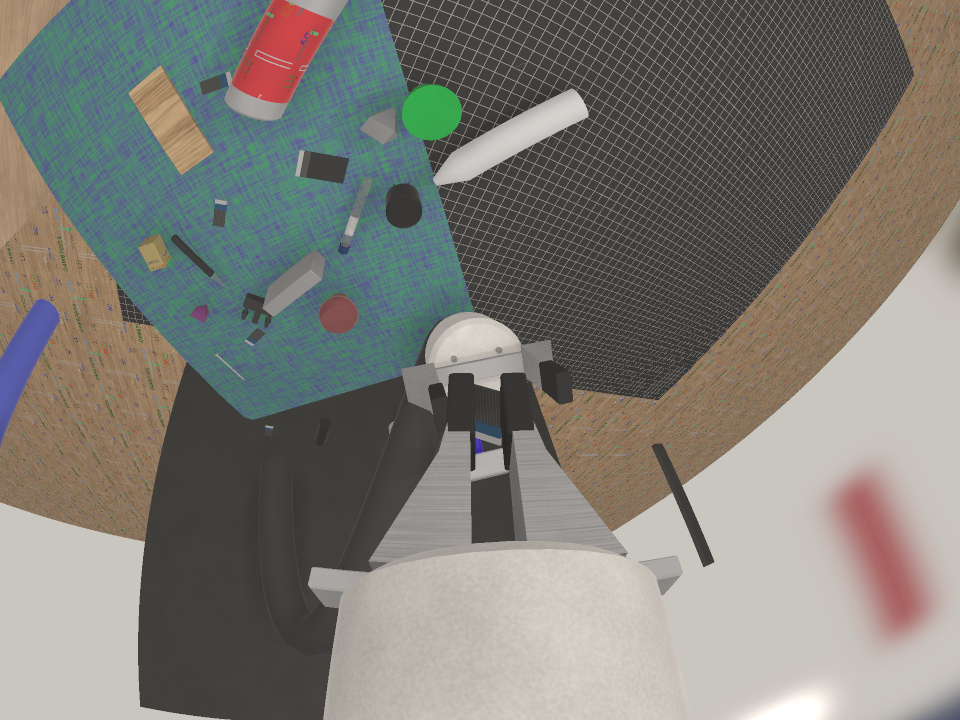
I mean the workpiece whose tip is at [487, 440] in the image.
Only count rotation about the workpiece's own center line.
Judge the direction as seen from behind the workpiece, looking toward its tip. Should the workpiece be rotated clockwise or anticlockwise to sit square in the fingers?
anticlockwise
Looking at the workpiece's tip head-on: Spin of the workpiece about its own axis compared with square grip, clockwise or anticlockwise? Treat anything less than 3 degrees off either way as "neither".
anticlockwise
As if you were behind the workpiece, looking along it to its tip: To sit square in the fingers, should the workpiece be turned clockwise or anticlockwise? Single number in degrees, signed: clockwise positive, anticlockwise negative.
-28
